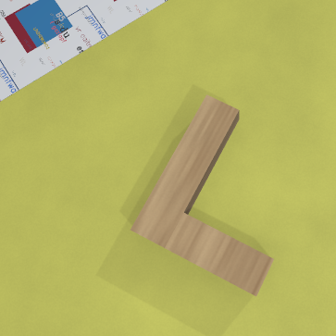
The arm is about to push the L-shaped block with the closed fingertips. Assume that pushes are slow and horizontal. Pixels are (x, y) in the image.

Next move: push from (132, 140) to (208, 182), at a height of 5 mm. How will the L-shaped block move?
It slides, and turns clockwise by about 15° (seen from above).
